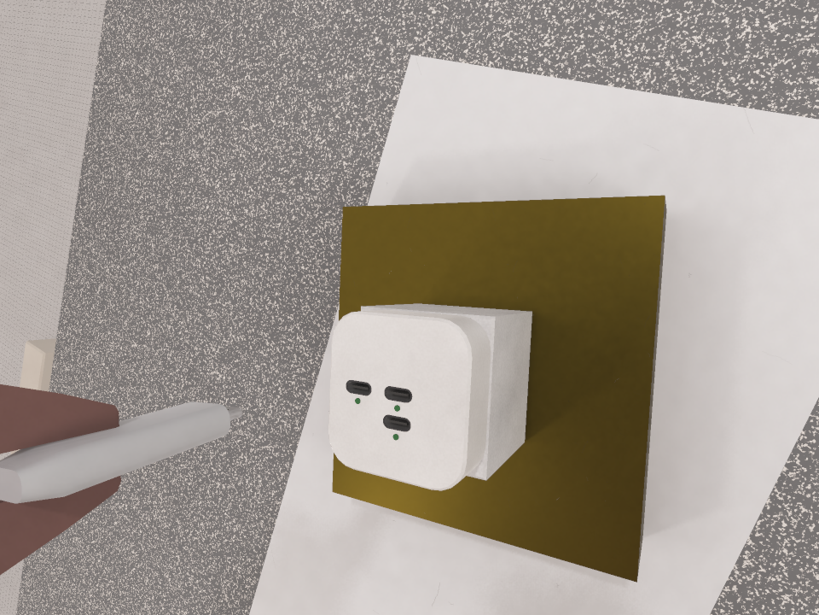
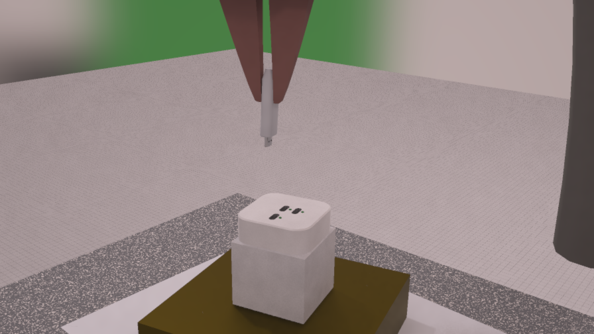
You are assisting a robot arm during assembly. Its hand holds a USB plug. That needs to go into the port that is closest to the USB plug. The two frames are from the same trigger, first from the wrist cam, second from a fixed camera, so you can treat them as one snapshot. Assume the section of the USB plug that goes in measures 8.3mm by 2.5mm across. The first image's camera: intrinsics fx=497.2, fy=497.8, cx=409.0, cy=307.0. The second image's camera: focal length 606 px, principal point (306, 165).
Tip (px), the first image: (230, 411)
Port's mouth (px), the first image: (358, 387)
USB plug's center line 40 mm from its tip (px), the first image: (61, 465)
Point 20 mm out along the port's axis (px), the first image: (321, 399)
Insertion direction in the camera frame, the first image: [0.47, -0.03, 0.88]
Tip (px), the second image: (268, 145)
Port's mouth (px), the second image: (274, 216)
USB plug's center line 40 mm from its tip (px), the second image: (270, 82)
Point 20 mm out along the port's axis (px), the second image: (274, 188)
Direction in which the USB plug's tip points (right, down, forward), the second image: [-0.06, 0.96, 0.28]
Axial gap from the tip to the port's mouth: 50 mm
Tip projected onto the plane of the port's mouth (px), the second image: (268, 218)
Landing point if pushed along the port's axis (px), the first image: (348, 379)

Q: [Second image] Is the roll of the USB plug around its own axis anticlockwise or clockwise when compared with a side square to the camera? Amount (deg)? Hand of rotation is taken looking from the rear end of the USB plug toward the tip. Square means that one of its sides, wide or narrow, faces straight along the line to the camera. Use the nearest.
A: Can't tell exactly from this view: probably between 34.0° clockwise and 2.0° anticlockwise. A closer look or another angle would help.

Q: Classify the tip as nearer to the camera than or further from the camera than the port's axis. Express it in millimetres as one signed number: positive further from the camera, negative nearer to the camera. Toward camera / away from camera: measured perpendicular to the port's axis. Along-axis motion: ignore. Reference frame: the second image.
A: -3

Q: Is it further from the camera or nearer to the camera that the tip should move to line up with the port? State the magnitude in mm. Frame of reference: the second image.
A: Further, 3 mm

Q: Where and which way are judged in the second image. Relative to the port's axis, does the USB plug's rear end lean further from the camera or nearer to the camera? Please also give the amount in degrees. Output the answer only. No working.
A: Further, 2.9°

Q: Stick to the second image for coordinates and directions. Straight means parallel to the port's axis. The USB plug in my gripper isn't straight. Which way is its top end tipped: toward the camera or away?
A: Away from the camera.

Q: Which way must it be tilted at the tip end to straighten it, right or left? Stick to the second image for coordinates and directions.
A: right

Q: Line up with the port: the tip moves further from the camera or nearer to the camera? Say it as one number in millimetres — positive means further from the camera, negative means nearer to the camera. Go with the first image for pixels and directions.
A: -3

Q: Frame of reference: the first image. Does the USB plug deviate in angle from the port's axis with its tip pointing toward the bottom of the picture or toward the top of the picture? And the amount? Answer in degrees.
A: Up, 2.3°

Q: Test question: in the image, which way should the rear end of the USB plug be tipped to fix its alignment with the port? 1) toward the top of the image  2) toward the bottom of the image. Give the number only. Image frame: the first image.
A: 1
